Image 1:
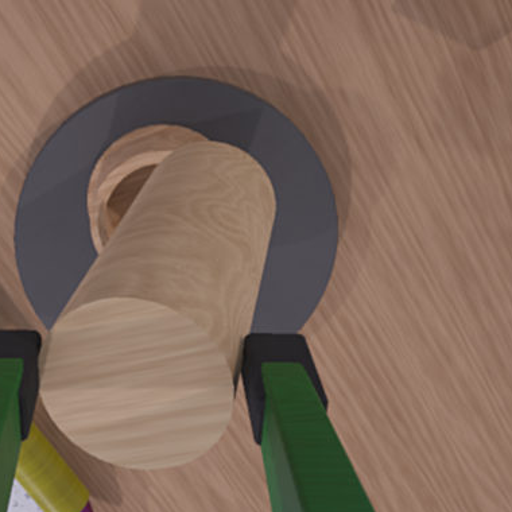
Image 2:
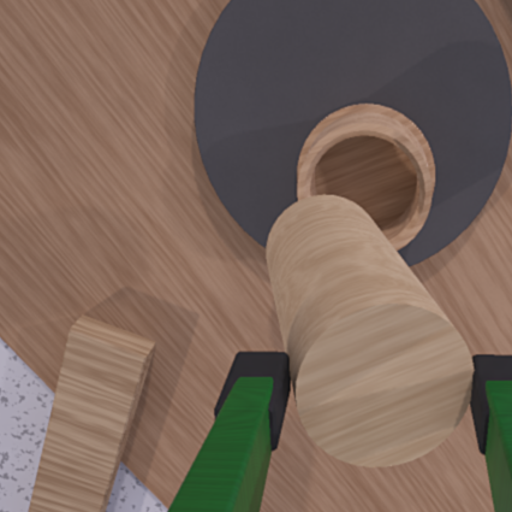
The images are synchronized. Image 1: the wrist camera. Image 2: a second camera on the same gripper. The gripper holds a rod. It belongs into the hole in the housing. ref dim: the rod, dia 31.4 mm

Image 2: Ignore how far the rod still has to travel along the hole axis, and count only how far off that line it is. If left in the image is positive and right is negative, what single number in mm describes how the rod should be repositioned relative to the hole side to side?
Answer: -8 mm
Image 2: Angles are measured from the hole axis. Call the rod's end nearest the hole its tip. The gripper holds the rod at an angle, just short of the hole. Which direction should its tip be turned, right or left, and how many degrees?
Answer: Right, 11 degrees
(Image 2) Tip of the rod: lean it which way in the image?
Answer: Right
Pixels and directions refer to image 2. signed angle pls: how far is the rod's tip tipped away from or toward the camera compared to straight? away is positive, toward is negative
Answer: +4°
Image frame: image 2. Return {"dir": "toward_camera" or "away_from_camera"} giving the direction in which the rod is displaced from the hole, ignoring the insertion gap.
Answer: {"dir": "away_from_camera"}
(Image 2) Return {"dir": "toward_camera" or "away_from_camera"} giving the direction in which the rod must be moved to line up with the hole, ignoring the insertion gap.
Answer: {"dir": "toward_camera"}
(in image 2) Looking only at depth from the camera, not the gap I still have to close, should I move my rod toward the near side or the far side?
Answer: Toward the near side.
